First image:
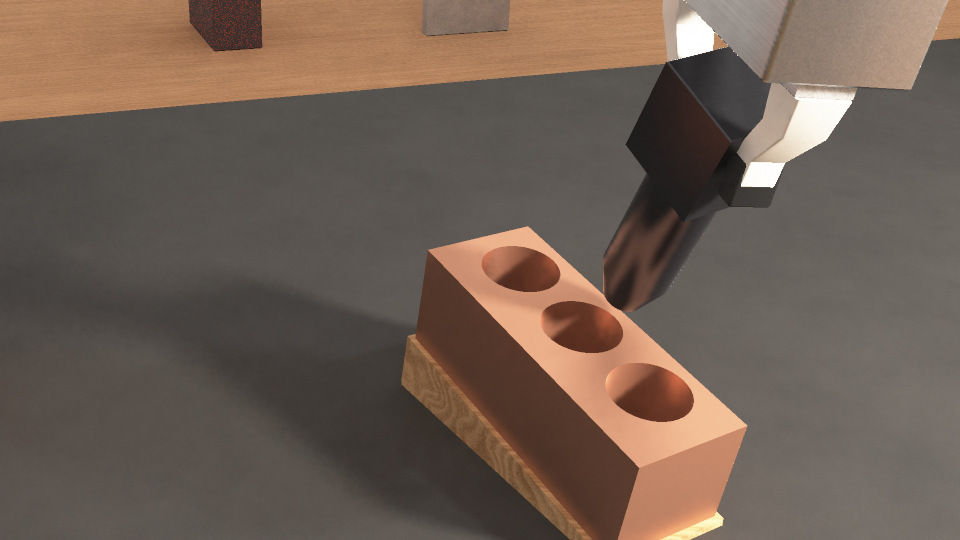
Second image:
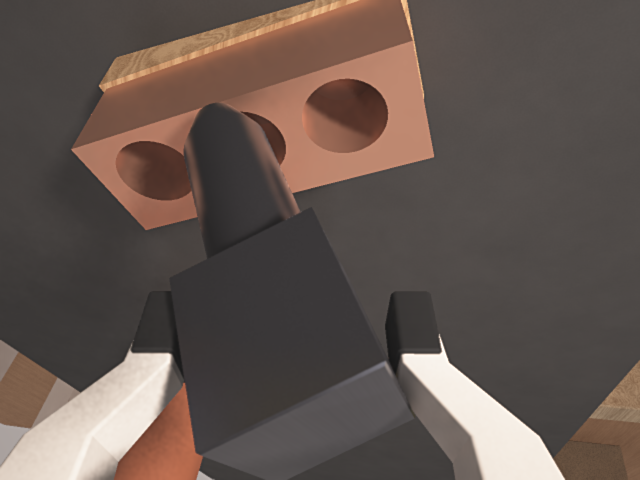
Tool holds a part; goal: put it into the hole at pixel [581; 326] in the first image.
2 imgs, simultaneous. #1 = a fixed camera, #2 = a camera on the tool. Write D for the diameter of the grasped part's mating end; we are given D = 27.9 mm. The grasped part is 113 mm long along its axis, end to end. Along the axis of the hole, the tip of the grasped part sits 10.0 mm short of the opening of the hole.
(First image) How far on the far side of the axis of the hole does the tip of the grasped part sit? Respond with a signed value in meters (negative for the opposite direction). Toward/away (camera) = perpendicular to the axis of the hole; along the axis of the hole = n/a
+0.014
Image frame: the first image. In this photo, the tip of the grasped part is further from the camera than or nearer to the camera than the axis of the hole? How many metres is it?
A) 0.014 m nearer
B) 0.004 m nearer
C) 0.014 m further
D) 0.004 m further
C
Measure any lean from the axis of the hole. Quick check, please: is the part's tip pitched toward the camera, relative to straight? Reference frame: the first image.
No
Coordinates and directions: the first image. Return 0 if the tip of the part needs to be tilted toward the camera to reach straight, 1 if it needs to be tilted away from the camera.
0
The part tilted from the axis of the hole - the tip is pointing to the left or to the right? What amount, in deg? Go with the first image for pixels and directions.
9° left
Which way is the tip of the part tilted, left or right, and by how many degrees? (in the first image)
Left, 9 degrees
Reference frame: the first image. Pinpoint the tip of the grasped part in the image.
x=623, y=293
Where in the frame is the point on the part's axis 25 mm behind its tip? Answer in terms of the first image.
x=645, y=255
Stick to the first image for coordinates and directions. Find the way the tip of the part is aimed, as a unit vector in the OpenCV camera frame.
[-0.23, 0.58, 0.78]
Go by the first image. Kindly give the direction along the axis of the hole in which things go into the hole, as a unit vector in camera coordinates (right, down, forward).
[-0.14, 0.82, 0.56]
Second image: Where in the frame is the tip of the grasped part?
x=217, y=124
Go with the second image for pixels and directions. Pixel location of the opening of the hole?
x=245, y=147
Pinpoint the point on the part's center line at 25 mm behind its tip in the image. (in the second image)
x=232, y=166
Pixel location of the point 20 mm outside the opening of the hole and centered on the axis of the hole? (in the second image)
x=239, y=180
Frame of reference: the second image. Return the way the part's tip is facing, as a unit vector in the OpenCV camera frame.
[-0.33, -0.70, 0.64]
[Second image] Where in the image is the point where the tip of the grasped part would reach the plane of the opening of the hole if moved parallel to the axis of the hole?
x=221, y=108
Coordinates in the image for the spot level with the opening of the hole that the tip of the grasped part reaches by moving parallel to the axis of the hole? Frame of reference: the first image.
x=618, y=314
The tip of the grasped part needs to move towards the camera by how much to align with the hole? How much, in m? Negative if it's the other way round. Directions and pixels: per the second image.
-0.015
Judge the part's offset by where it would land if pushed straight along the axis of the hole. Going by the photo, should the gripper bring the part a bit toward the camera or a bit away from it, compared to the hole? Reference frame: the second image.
A bit away from the camera, 15 mm.
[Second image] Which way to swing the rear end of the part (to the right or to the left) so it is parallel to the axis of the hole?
left
